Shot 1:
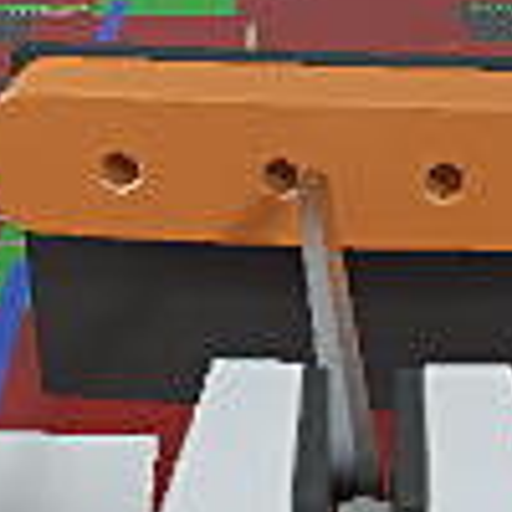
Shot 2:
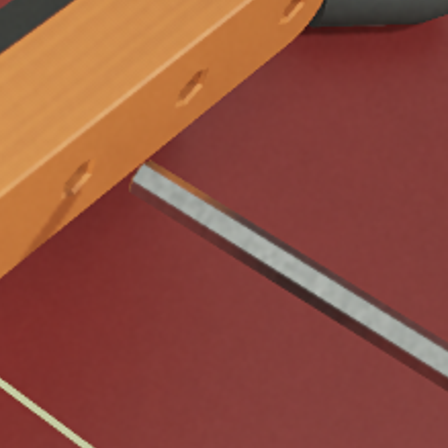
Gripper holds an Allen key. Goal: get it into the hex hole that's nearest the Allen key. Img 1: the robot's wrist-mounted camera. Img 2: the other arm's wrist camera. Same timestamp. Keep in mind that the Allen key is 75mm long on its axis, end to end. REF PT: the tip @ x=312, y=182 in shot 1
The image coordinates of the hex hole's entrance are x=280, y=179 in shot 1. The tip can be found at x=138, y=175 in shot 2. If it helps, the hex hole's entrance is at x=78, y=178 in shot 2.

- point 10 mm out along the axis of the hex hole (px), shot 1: x=274, y=211
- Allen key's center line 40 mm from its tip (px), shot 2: x=433, y=358
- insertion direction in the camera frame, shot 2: [-0.68, -0.61, 0.41]
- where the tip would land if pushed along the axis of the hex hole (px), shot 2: x=105, y=149
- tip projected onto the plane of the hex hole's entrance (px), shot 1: x=314, y=166

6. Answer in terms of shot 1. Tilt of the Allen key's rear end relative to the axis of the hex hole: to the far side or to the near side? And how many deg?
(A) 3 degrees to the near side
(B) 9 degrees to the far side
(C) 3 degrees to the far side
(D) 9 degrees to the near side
A

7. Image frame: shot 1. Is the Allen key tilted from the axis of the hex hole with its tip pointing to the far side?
yes

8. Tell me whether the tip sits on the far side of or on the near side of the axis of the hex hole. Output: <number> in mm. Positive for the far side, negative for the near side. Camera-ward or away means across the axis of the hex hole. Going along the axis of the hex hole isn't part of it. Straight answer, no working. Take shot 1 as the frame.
-3

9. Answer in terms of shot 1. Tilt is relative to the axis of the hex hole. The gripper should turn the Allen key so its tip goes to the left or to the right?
So the tip goes to the right.

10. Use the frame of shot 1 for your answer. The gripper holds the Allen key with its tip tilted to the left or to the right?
The tip is tilted to the left.

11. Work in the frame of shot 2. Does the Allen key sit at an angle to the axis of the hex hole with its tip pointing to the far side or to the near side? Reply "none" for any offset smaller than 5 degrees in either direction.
none

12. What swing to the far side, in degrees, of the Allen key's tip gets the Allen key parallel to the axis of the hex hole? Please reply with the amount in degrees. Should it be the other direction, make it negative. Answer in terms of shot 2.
+2

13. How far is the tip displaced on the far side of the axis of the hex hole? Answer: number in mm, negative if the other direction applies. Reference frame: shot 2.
+1
